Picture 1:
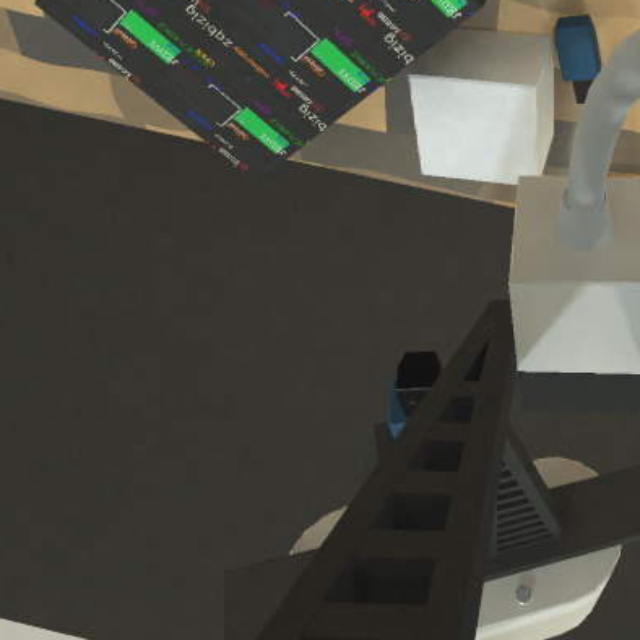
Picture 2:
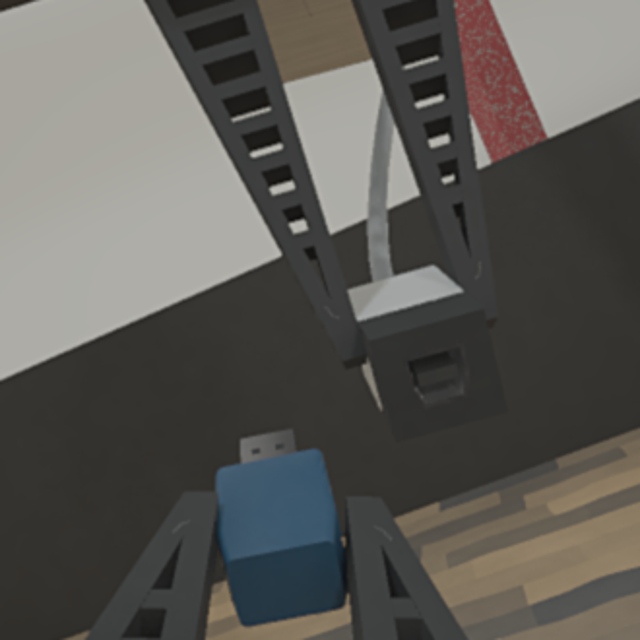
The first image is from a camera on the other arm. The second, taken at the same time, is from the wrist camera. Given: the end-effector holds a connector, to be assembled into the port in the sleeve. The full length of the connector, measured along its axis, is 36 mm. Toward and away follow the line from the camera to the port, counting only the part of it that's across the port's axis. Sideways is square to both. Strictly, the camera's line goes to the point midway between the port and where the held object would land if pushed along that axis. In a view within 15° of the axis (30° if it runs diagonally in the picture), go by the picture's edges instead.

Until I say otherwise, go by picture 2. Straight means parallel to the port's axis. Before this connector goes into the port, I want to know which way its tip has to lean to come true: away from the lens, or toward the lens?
Away from the lens
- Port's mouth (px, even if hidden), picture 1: [580, 360]
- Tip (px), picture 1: [418, 369]
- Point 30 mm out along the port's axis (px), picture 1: [578, 433]
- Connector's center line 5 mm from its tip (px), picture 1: [422, 381]
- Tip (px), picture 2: [270, 455]
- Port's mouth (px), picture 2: [439, 376]
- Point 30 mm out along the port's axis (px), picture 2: [490, 447]
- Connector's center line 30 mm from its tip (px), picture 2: [283, 558]
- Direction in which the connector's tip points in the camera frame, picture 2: [-0.01, -0.27, 0.96]
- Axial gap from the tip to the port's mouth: 8.5 mm
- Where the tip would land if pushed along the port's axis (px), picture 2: [268, 435]
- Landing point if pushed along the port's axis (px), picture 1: [411, 346]
